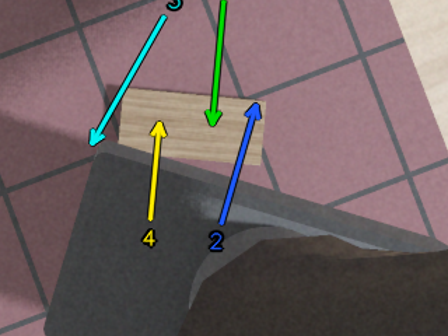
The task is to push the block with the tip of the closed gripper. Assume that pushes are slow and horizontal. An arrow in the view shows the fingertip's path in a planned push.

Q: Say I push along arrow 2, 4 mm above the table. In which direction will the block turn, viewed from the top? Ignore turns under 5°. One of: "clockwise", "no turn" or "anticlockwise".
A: anticlockwise
